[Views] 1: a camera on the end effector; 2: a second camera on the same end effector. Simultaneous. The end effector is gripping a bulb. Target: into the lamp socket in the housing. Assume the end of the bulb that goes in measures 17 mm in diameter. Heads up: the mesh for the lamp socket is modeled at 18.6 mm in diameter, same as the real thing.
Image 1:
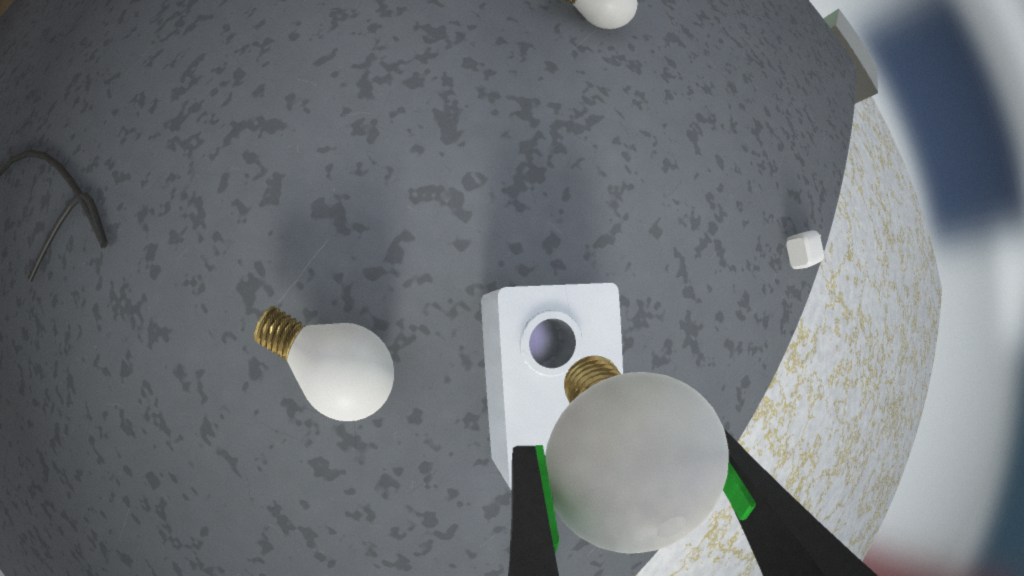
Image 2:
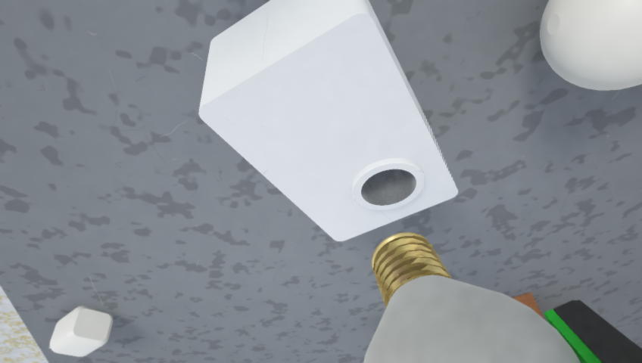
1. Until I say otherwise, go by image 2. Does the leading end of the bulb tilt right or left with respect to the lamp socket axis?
left

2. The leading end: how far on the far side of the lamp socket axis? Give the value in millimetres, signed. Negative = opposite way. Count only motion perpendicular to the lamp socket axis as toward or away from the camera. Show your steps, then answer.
Image 2: leading end at [401, 256], lamp socket at [388, 188]
Image 1: leading end at [590, 380], lamp socket at [553, 343]
Let g be the gap along the axis, d the offset away from image 2's camera, and s the offset to the right in image 2
s ≈ -1.8 mm
In image 2 it looks 18.3 mm out along the axis: 0.79 g + 0.62 d + 0.01 s = 18.3
In image 1 it looks 9.0 mm across the axis (down is positive): -1.0 d + 0.01 s = 9.0
Solving: g = 30.3 mm, d = -9.0 mm
Answer: -9.0

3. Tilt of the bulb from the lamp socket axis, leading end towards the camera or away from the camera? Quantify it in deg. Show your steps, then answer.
If it were straight, the bulb would be seen about 62° from end-on
It's seen about 43° from end-on
Its tail end leans 62 - 43 = 19° towards the camera, so its leading end points away from the camera
Answer: 19 deg away
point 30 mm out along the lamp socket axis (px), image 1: [589, 349]
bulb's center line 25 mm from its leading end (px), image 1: [616, 426]
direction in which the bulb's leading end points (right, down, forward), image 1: [-0.06, -0.22, 0.97]
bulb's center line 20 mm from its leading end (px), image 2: [429, 314]
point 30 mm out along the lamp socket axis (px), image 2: [411, 269]
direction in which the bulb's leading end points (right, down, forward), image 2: [-0.12, -0.46, 0.88]
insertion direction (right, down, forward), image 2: [-0.10, -0.75, 0.66]
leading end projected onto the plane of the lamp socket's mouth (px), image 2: [378, 172]
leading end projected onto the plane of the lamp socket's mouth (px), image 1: [553, 368]
